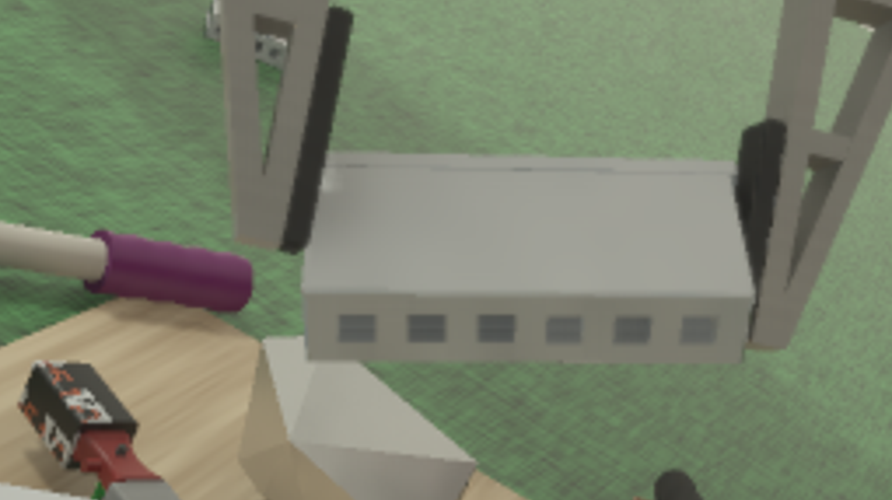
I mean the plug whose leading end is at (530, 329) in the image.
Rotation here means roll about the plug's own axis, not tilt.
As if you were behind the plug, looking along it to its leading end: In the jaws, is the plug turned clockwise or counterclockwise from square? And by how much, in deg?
14.6 degrees clockwise

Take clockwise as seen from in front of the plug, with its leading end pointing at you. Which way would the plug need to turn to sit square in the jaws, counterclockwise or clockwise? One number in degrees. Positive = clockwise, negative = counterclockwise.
14.6
